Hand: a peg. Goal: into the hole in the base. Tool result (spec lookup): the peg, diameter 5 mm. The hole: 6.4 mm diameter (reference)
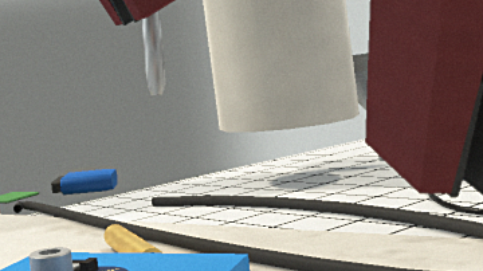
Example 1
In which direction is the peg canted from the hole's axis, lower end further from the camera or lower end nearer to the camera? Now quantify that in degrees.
nearer, 3°
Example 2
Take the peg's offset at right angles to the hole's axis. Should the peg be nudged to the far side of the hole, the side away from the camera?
Yes
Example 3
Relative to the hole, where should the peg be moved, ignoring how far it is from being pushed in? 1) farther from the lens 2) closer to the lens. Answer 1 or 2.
1
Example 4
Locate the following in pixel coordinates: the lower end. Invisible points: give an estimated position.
x=157, y=95
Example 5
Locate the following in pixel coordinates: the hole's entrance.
x=49, y=251
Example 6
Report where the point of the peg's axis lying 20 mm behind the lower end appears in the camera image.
x=151, y=20
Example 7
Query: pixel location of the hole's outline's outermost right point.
x=60, y=250
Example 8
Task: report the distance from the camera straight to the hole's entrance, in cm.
21.0 cm
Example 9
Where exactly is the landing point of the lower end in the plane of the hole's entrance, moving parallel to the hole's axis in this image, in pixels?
x=175, y=243
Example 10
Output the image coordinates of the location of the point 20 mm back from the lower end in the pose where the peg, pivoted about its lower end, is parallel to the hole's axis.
x=148, y=20
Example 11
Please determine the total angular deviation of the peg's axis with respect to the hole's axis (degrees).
4°
